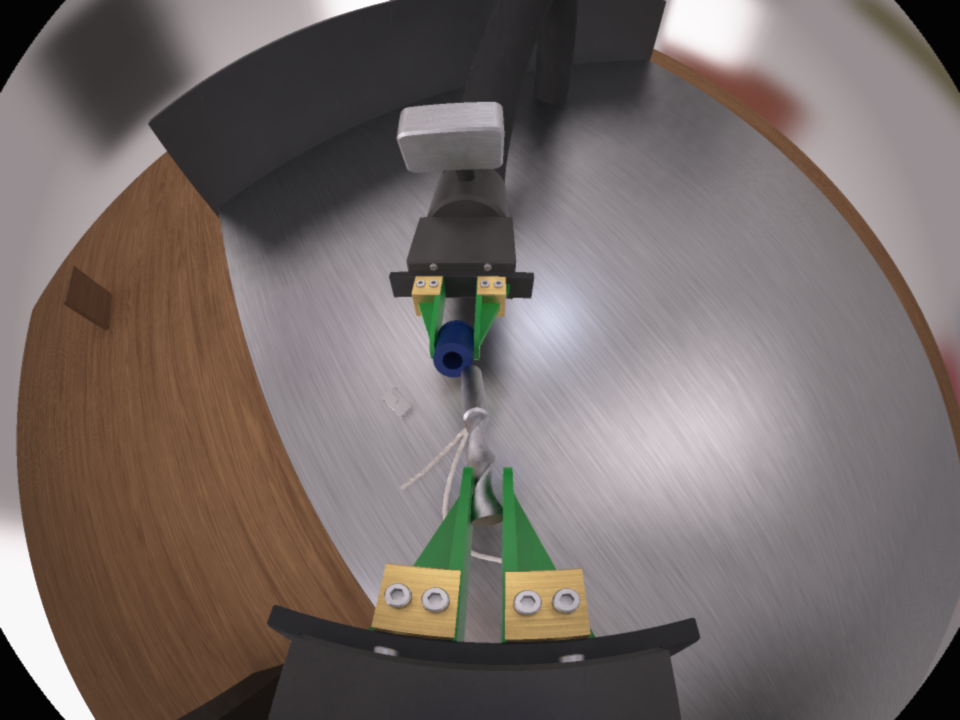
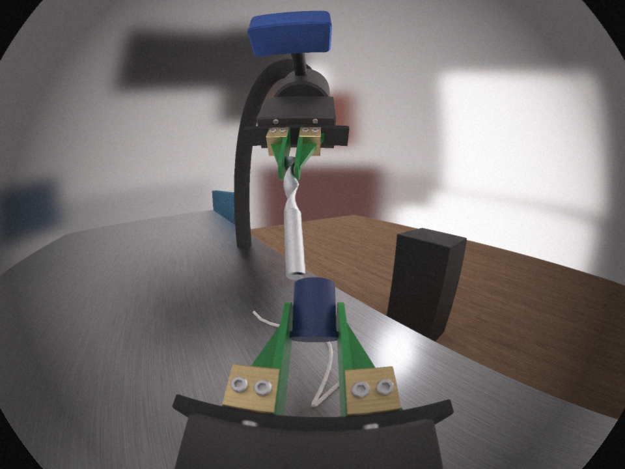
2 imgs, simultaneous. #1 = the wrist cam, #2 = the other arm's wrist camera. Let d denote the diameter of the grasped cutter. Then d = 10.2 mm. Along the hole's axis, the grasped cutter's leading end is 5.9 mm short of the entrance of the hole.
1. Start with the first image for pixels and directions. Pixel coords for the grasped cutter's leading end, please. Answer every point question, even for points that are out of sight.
(471, 373)
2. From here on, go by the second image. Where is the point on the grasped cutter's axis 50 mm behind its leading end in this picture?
(291, 201)
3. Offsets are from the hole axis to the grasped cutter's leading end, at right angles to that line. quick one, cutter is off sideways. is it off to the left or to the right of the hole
to the left
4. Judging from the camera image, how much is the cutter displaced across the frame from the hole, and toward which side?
9 mm toward the left
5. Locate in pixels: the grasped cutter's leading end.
(296, 277)
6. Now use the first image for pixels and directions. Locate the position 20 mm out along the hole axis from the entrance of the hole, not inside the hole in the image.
(448, 381)
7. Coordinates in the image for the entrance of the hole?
(452, 360)
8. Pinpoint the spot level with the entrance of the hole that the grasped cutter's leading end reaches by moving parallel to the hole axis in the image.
(471, 367)
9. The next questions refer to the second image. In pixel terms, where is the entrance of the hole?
(314, 285)
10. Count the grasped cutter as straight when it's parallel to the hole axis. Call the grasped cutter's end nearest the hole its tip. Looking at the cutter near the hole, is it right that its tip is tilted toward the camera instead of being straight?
No
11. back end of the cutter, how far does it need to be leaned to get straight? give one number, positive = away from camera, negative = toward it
+4.0°
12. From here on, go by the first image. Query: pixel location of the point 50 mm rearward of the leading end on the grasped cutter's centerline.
(478, 433)
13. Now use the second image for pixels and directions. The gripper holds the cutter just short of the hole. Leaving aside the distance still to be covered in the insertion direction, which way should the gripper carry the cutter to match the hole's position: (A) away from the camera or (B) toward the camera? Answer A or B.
B
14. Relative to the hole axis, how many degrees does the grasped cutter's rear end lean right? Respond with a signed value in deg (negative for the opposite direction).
-5.8
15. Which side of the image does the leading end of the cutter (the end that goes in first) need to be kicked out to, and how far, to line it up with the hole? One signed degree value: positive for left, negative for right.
5.8°
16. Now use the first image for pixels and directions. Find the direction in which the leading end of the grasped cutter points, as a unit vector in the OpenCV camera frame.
[-0.08, -0.41, 0.91]
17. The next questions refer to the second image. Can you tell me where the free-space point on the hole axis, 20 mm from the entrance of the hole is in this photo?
(314, 249)
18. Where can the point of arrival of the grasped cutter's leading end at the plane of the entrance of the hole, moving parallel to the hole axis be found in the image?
(295, 287)
